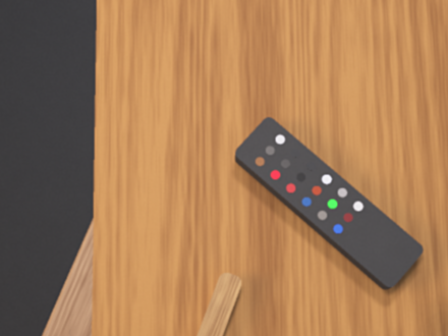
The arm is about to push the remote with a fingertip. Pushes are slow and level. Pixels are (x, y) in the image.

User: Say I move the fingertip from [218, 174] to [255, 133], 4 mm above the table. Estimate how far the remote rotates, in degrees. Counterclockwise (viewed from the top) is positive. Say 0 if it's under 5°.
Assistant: -18
